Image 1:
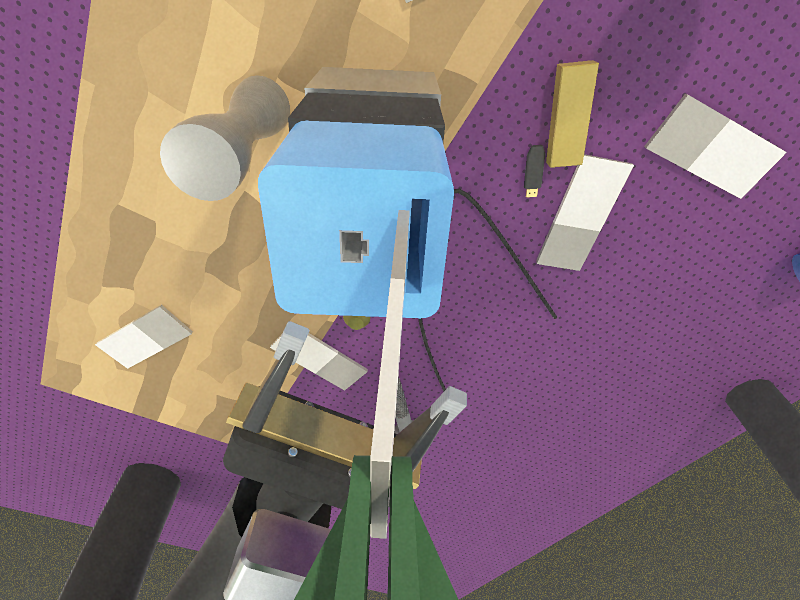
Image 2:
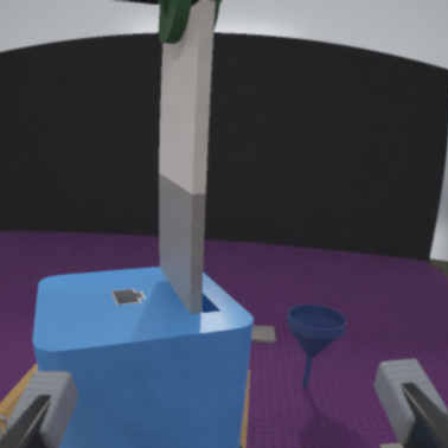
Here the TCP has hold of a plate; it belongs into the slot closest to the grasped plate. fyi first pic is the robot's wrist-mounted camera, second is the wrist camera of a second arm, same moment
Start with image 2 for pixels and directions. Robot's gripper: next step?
Tilt the plate's tail end 5.4 degrees to the far side, pivoting on its leading end. Move the plate 4.8 mm right and 3.1 mm to the far side. Then push it straight in.
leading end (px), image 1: (401,254)
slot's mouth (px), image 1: (416,249)
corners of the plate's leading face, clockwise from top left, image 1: (398,209), (409,210), (404,293), (394,293)
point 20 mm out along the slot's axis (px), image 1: (418,280)
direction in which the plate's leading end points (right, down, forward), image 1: [0.06, -0.67, 0.74]
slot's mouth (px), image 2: (191,290)
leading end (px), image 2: (178,288)
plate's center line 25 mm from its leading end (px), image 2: (178,219)
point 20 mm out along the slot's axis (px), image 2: (193,235)
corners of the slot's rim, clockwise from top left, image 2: (168,273), (183,272), (221,311), (203,313)
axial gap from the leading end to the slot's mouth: 1.8 mm
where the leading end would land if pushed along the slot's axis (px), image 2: (178,293)
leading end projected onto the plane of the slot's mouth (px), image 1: (401,252)
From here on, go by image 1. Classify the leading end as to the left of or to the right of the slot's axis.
left
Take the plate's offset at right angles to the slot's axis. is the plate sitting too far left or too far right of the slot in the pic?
too far left
